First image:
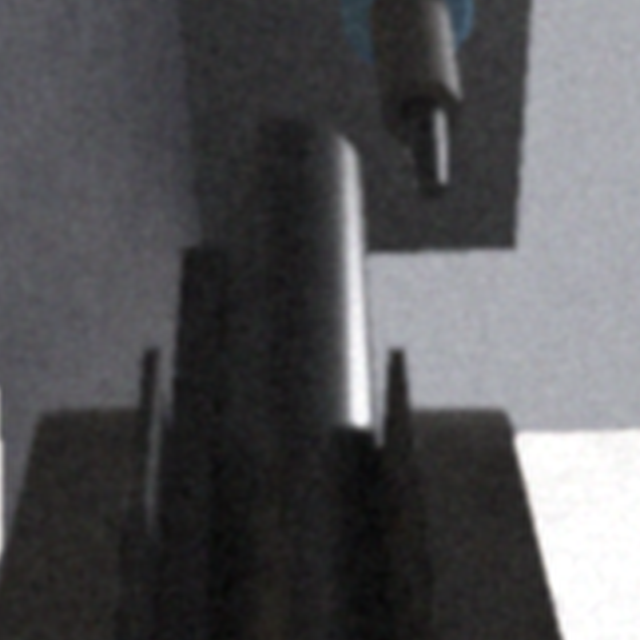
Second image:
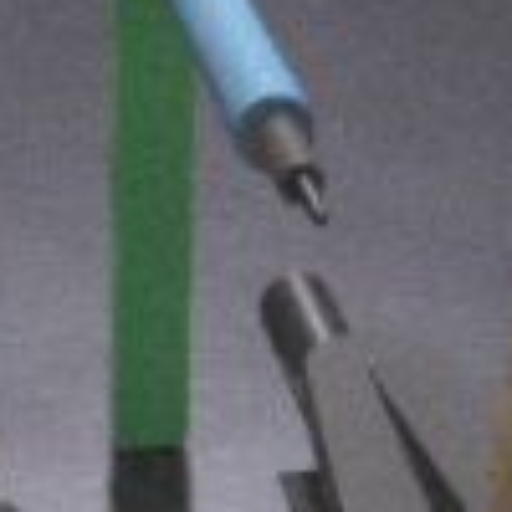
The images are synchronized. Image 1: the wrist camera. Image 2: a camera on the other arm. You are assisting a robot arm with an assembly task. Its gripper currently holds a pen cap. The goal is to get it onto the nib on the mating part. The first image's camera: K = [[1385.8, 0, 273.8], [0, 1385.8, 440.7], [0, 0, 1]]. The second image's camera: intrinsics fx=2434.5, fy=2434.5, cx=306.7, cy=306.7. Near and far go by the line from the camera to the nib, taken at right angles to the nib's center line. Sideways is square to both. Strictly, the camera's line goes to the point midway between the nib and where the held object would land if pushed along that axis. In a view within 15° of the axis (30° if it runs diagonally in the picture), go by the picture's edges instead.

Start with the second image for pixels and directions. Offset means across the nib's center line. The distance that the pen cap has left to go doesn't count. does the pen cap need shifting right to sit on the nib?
yes

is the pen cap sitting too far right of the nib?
no

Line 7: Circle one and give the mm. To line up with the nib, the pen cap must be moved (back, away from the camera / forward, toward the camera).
Forward, toward the camera, 7.5 mm

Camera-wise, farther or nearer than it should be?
Farther
